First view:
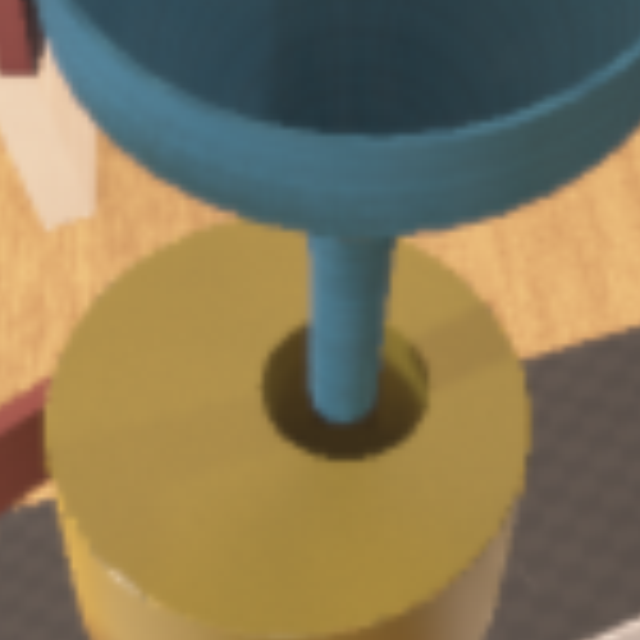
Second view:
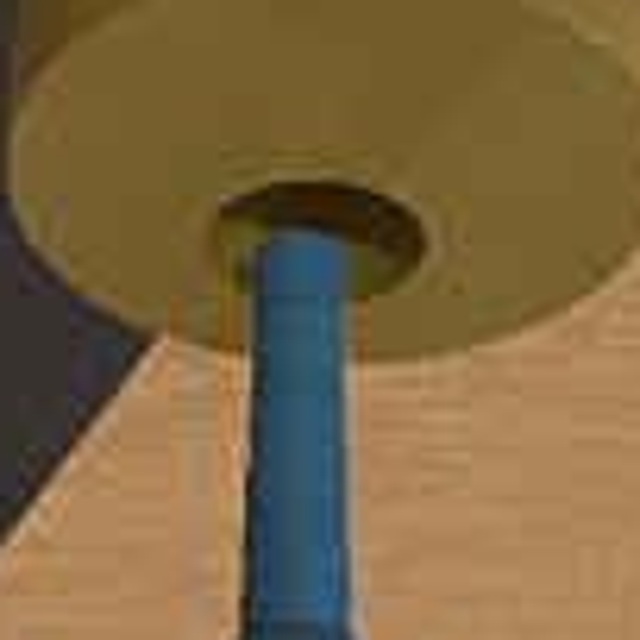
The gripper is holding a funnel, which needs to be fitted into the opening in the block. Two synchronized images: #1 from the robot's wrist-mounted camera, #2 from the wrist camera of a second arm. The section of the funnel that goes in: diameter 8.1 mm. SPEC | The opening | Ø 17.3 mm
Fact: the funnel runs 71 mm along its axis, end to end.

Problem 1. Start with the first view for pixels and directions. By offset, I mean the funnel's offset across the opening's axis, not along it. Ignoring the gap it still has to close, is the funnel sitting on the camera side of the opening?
Yes
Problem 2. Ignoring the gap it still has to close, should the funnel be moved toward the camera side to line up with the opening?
No
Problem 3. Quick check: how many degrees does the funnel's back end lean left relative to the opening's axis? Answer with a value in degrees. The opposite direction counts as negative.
-0.1
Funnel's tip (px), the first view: (343, 393)
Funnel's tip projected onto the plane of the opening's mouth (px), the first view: (343, 401)
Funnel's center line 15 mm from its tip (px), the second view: (297, 425)
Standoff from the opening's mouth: 1.6 mm
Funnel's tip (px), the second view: (299, 254)
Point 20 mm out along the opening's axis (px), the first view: (351, 275)
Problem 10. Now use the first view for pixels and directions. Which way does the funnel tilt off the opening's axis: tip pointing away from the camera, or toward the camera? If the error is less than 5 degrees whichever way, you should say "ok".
ok
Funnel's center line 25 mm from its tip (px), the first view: (351, 249)
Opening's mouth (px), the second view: (314, 247)
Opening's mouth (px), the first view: (345, 386)
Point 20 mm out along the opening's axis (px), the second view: (312, 475)
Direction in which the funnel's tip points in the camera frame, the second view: [0.02, -0.91, 0.41]
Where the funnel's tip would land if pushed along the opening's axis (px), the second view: (299, 237)
